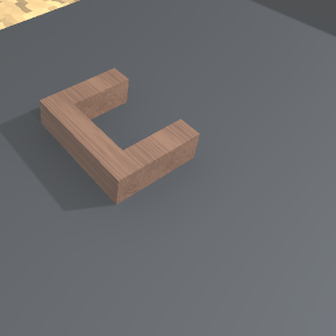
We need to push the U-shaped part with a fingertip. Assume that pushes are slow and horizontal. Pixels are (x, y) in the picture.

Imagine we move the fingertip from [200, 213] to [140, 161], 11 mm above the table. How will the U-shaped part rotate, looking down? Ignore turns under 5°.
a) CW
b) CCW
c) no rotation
c
